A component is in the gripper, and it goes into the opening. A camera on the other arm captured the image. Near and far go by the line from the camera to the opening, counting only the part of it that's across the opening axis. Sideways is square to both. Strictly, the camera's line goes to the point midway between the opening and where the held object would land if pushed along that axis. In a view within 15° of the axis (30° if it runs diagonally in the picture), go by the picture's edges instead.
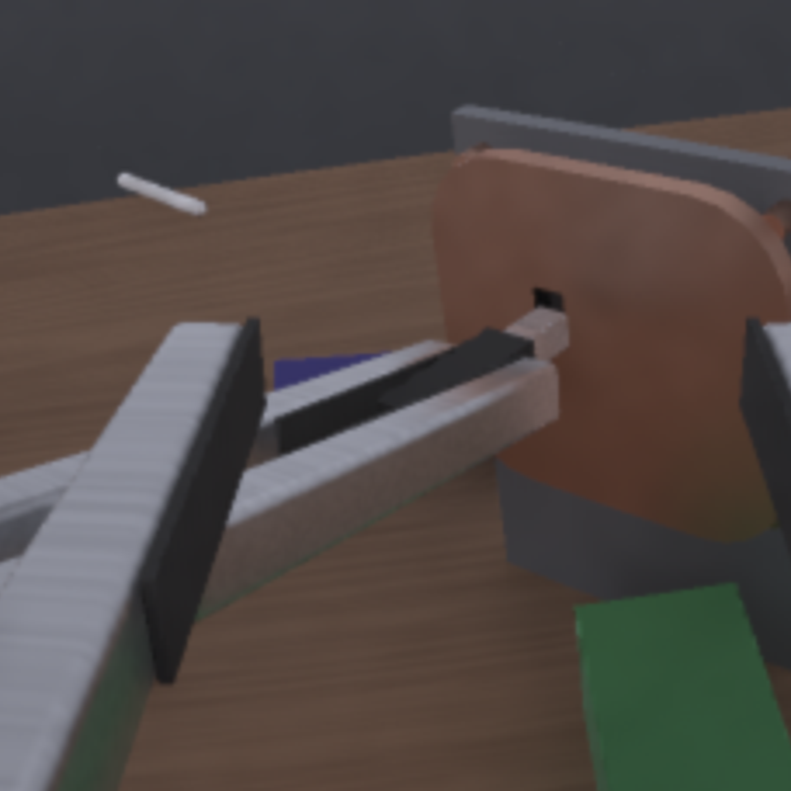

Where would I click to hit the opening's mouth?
(549, 306)
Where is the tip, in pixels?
(554, 326)
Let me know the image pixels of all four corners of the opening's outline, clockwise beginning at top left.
(532, 286), (563, 293), (566, 327), (535, 318)
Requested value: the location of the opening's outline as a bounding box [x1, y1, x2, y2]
[532, 286, 566, 327]
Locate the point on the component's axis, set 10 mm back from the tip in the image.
(516, 352)
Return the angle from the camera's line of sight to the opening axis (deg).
46
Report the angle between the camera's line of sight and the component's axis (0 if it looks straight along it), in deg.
48
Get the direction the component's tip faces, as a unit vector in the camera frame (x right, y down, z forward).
[0.64, -0.39, 0.66]
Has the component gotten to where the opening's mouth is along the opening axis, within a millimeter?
No
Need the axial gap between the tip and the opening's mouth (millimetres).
7
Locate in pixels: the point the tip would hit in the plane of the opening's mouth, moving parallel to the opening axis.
(579, 307)
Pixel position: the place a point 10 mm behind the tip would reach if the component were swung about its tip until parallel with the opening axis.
(518, 353)
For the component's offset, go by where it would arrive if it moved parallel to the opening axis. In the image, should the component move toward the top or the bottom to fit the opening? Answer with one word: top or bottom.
top
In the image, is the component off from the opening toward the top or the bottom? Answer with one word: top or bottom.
bottom
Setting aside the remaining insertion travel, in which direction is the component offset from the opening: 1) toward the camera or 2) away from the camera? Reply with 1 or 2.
1
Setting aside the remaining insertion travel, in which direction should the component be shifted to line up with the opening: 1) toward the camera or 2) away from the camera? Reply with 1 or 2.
2
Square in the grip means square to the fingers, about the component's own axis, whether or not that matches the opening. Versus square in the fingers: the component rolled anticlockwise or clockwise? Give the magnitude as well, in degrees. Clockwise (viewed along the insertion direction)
Hard to tell from this view: somewhere between 27 deg clockwise and 6 deg anticlockwise. A closer look or another angle would help.
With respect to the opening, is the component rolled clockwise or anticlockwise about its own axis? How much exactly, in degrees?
Hard to tell from this view: somewhere between 11 deg clockwise and 22 deg anticlockwise. A closer look or another angle would help.
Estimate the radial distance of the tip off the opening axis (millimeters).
7
